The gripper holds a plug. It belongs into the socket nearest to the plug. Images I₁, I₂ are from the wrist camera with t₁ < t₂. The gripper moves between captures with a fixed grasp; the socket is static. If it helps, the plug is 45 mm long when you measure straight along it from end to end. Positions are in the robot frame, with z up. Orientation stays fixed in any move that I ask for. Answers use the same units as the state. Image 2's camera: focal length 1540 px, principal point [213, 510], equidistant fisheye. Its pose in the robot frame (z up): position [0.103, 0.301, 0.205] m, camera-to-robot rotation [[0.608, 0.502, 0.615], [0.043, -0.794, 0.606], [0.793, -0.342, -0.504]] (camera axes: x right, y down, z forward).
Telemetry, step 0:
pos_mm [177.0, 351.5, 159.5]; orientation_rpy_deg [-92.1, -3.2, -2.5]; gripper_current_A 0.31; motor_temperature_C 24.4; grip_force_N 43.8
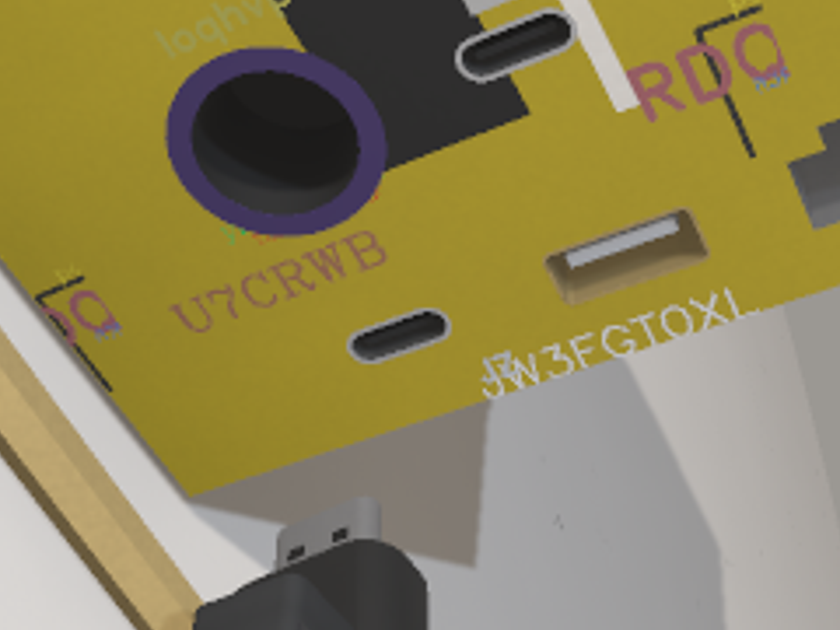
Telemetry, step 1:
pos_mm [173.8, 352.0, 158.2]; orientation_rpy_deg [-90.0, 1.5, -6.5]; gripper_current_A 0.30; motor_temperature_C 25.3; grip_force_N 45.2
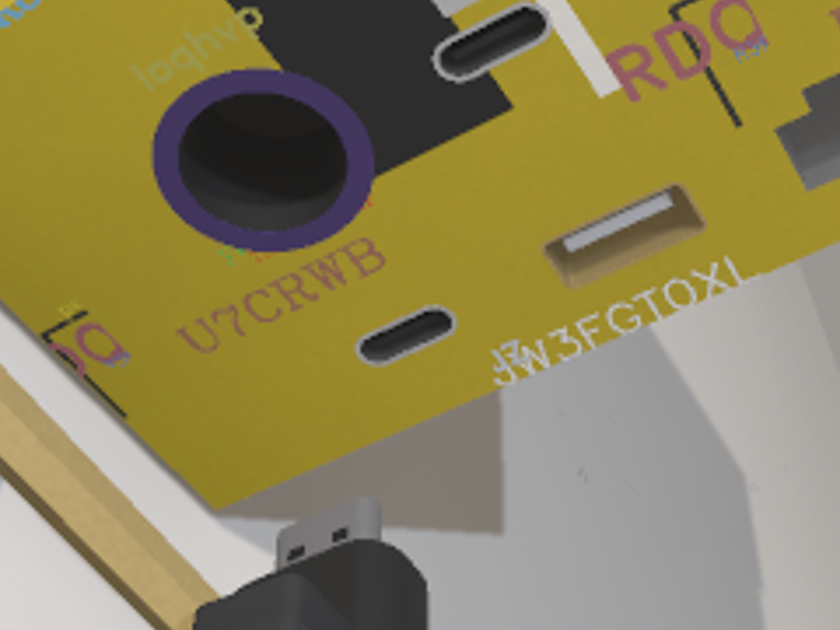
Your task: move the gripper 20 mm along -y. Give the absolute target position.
[173.8, 332.0, 158.2]

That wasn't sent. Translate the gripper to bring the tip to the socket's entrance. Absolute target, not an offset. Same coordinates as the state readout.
[183.8, 377.5, 159.6]
